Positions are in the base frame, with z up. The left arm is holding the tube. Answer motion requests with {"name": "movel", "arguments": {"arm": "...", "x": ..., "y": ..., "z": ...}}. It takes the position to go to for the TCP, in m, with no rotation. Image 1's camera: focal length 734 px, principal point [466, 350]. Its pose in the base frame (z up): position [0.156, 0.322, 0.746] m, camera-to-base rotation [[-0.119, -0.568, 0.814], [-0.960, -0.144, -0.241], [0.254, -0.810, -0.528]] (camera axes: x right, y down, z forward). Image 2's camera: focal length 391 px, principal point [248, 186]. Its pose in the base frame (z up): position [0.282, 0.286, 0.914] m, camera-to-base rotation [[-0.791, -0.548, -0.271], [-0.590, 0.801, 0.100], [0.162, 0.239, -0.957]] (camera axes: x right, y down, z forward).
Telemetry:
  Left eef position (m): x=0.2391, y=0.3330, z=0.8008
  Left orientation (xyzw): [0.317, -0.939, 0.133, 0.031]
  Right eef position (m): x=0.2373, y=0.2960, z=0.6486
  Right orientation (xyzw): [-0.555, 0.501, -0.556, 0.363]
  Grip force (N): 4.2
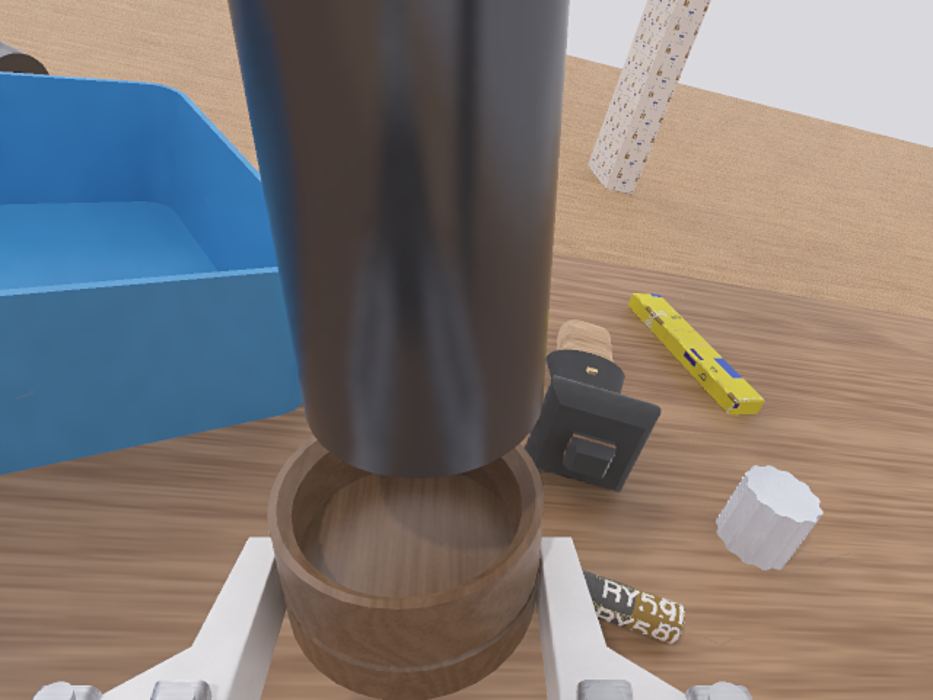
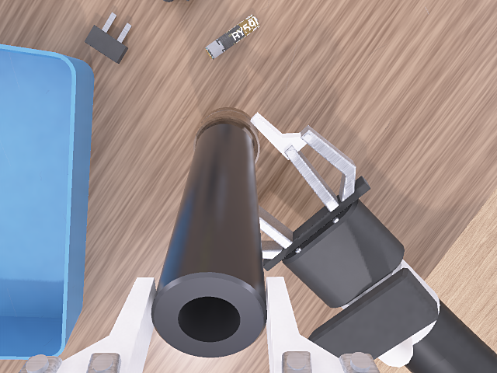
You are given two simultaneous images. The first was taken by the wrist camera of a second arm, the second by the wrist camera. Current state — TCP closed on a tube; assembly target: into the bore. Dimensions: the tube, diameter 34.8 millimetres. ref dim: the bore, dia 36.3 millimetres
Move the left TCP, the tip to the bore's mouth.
{"name": "movel", "arguments": {"arm": "left", "x": 0.2362, "y": 0.3319, "z": 0.7832}}
